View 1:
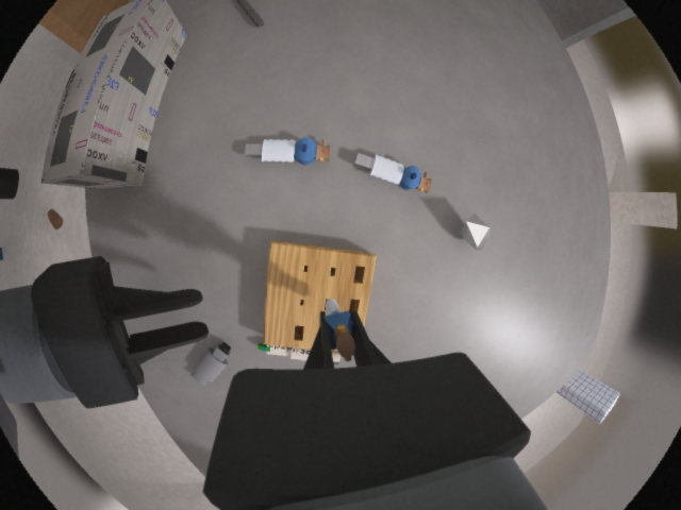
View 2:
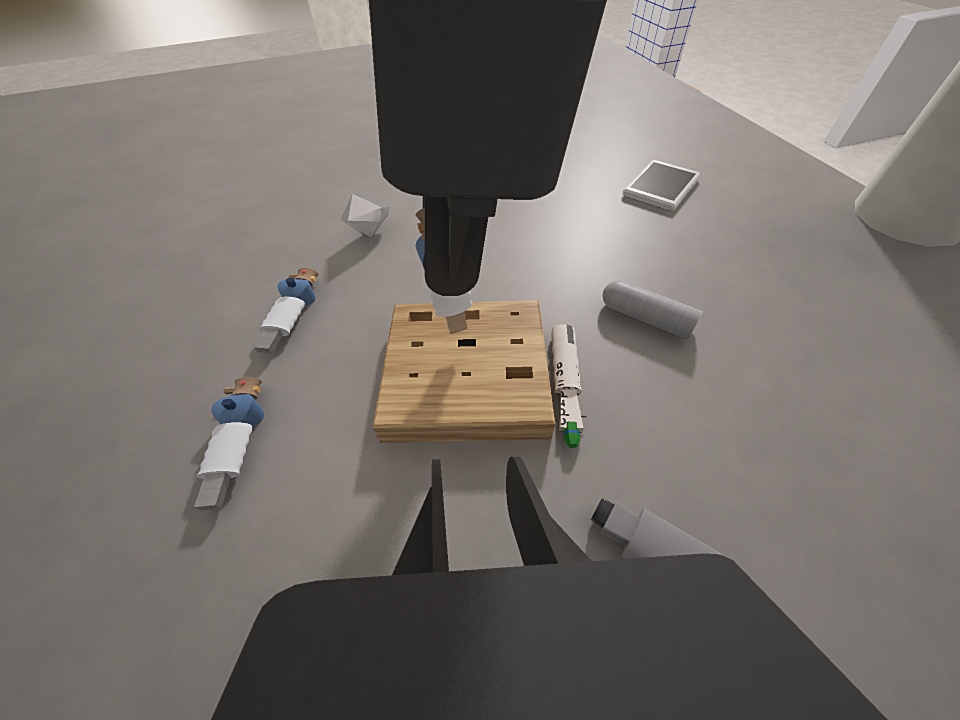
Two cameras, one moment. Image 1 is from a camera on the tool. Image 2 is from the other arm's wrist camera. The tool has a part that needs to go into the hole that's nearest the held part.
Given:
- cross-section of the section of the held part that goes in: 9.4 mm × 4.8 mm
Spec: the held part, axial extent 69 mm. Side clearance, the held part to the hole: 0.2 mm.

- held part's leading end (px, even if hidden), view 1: (330, 305)
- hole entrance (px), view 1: (328, 305)
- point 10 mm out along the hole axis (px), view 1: (329, 309)
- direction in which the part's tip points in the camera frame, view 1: [-0.15, -0.07, 0.99]
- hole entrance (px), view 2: (466, 342)
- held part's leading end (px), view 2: (457, 328)
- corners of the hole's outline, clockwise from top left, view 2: (458, 339), (475, 338), (475, 346), (457, 346)
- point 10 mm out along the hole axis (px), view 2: (465, 330)
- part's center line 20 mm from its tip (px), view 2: (452, 301)
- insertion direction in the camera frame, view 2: [0.04, 0.61, 0.79]
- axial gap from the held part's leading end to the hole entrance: 11.6 mm
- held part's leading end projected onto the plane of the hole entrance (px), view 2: (459, 343)
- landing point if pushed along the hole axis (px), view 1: (328, 300)
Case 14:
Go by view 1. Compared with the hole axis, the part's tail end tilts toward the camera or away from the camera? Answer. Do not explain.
toward
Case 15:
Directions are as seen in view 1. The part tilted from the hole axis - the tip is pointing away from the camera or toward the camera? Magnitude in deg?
away, 3°
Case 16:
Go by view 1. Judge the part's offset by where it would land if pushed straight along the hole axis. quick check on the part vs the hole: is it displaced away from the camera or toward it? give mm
toward the camera, 3.7 mm
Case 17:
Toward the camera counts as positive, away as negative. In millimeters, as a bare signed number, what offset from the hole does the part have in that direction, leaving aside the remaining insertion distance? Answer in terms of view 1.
3.7
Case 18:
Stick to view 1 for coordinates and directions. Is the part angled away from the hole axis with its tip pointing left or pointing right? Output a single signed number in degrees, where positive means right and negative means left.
-1
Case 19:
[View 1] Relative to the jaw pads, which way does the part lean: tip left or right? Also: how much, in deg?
0°
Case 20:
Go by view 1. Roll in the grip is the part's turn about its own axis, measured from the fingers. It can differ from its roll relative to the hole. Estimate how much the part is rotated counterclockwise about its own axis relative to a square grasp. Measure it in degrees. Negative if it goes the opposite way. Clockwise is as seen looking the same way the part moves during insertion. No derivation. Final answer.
12
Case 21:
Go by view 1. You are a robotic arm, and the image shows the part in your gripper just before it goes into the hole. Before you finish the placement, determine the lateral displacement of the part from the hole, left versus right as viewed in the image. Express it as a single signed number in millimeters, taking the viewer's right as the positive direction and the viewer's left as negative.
+1.5 mm
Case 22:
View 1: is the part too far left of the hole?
no
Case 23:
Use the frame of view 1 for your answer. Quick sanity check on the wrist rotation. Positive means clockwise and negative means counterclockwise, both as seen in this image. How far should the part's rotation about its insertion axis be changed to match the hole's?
19°
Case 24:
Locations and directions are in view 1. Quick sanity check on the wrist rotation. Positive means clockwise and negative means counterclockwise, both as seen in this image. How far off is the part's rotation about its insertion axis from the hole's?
-19°
